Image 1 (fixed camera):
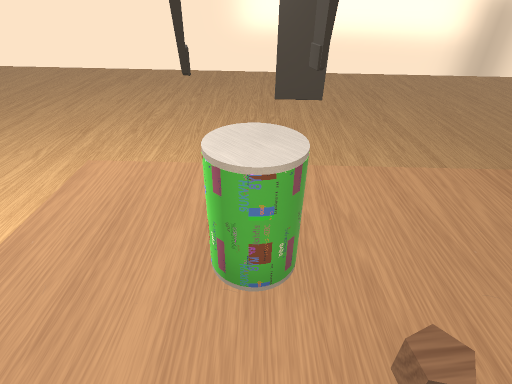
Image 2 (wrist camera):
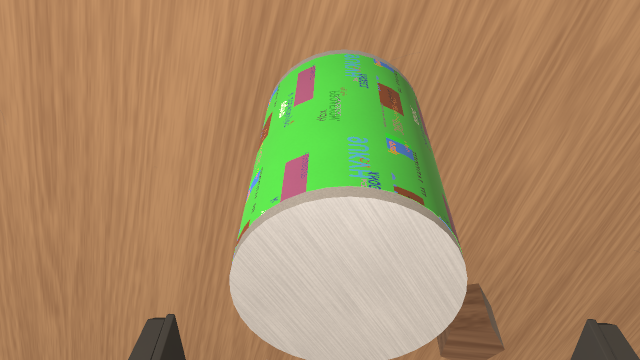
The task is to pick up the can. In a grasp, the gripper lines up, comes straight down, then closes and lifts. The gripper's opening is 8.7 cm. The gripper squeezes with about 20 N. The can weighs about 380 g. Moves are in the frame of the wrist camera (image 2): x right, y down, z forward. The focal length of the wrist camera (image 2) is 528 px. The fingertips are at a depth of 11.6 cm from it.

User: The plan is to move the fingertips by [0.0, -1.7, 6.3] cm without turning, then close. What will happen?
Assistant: It's held firmly, and lifts cleanly.

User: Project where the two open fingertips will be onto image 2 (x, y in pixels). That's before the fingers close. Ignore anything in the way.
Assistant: [229, 232] and [485, 234]
